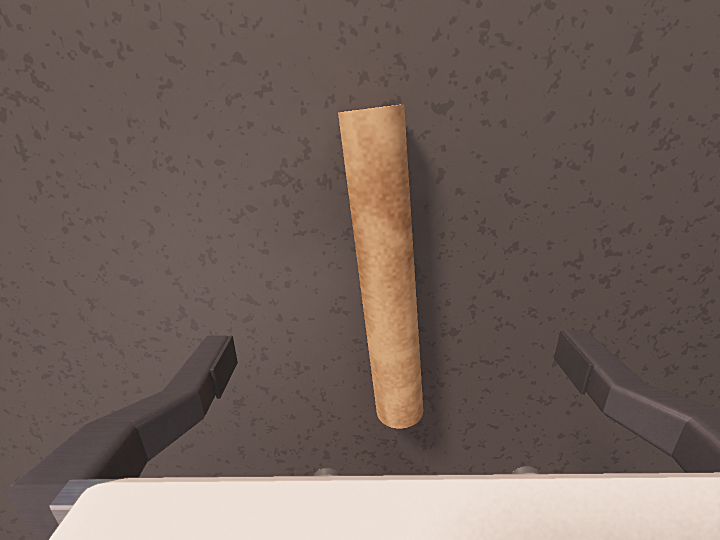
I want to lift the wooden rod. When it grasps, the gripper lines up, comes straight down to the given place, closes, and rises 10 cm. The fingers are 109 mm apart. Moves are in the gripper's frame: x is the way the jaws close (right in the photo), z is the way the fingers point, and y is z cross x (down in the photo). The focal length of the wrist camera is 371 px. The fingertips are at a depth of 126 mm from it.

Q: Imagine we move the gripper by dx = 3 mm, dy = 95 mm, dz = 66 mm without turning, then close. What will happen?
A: The fingers miss it, and close on air.

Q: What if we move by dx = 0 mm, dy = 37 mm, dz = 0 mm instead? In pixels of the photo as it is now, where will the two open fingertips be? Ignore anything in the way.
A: (250, 429) and (537, 426)

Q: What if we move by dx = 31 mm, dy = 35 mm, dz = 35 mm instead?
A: (336, 365) and (571, 362)
